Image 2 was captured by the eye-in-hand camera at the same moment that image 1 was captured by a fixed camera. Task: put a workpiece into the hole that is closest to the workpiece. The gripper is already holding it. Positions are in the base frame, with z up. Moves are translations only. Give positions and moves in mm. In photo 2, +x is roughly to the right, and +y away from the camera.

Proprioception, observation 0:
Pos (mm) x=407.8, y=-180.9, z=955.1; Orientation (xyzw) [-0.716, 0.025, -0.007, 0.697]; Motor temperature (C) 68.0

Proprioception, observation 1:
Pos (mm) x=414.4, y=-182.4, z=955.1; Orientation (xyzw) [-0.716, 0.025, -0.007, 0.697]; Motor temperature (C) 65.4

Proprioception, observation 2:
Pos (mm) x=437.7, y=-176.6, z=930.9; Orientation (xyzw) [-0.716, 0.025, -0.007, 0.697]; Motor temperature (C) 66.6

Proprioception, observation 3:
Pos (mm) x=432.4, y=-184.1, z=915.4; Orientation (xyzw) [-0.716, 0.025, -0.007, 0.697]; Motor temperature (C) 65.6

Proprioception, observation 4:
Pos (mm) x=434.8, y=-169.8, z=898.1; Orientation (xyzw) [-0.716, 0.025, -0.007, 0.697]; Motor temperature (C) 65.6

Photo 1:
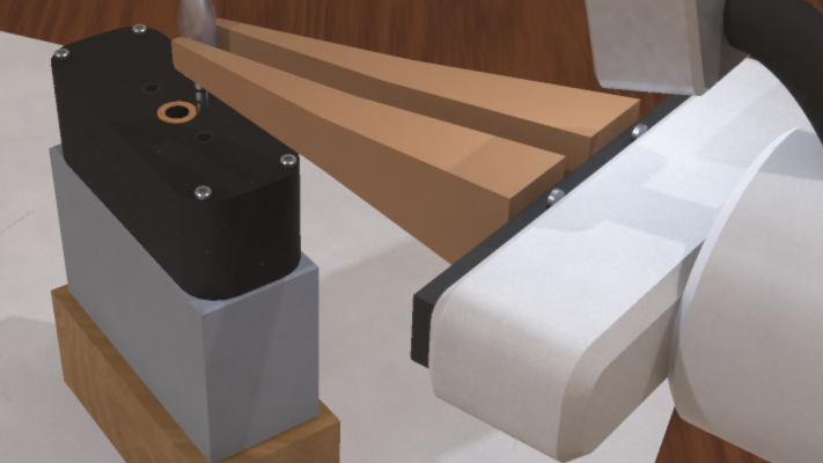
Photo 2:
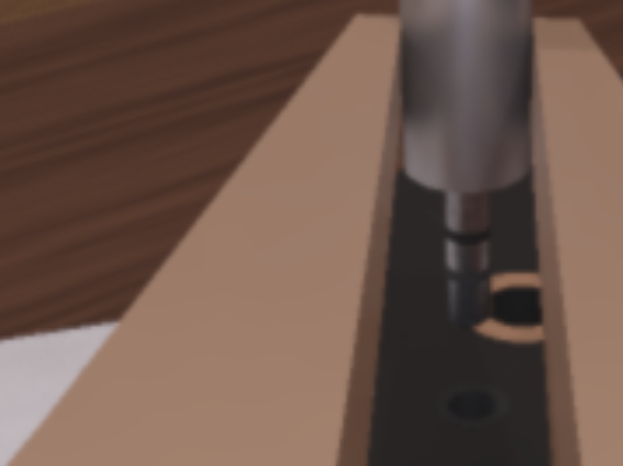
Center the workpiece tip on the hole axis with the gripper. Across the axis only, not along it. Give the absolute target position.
x=435.0, y=-169.8, z=898.1
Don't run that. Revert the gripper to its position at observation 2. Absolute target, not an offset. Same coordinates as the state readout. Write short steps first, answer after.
Now at x=434.8, y=-169.8, z=898.1
Move by x=2.9, y=-6.8, z=32.8
x: 434.8 + 2.9 = 437.7
y: -169.8 - 6.8 = -176.6
z: 898.1 + 32.8 = 930.9
=> x=437.7, y=-176.6, z=930.9
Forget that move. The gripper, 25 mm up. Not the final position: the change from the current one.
x=0.0, y=0.0, z=25.0
